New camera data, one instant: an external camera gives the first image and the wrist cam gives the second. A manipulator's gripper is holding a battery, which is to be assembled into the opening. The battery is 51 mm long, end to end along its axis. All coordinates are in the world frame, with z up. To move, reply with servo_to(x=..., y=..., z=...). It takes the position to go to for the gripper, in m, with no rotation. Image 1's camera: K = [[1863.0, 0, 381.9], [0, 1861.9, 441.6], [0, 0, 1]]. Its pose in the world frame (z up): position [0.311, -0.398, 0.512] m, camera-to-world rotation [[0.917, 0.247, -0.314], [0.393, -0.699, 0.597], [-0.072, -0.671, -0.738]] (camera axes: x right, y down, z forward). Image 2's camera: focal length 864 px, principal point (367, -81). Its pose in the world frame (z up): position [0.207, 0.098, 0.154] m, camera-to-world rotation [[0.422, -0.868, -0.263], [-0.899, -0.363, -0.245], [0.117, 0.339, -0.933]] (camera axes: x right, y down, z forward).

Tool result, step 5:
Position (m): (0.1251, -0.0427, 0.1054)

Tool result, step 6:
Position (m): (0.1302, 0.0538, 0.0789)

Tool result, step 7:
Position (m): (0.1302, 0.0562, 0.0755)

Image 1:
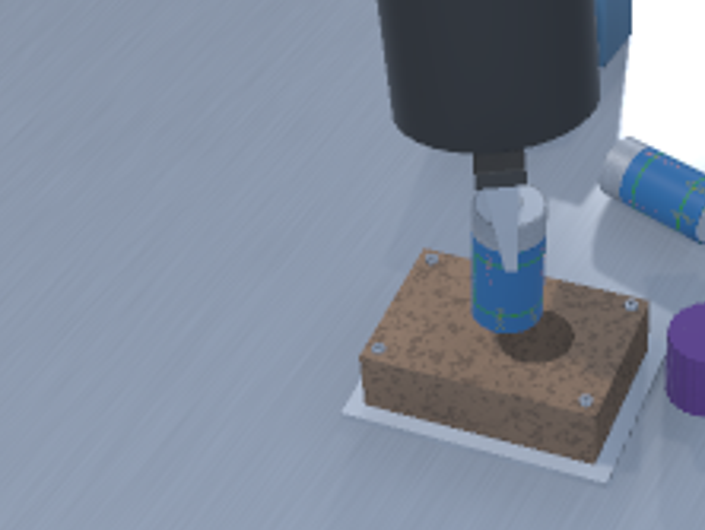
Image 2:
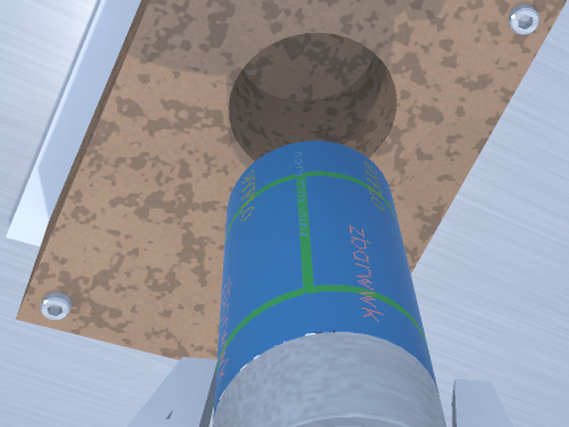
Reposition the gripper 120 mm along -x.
servo_to(x=0.0102, y=0.0562, z=0.0755)

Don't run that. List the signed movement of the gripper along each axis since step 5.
(0.0051, 0.0989, -0.0299)
